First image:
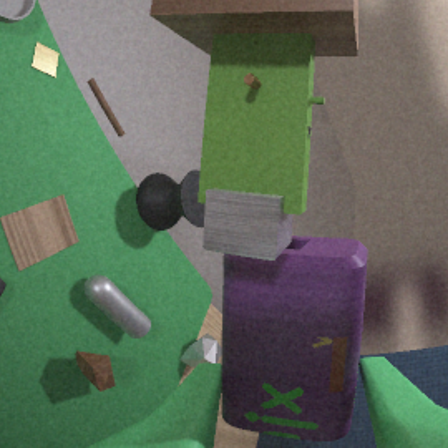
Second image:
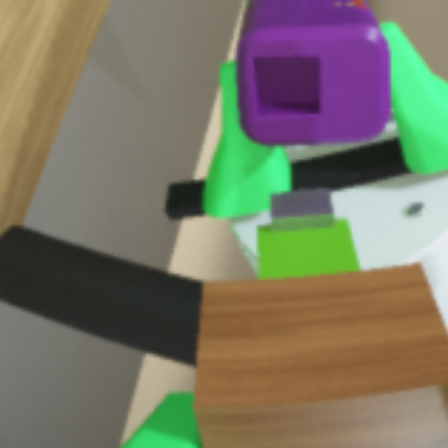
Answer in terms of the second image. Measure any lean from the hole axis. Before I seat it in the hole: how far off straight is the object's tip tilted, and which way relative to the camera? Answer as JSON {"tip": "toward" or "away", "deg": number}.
{"tip": "toward", "deg": 2}
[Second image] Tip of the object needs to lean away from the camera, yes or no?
Yes
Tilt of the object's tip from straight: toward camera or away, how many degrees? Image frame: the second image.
Toward, 2°
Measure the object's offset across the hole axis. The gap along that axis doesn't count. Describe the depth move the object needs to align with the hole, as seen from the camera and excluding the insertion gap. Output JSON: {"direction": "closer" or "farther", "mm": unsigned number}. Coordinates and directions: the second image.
{"direction": "closer", "mm": 28.4}
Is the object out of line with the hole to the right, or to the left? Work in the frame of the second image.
right
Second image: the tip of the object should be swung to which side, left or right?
right
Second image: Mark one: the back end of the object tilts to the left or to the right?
right
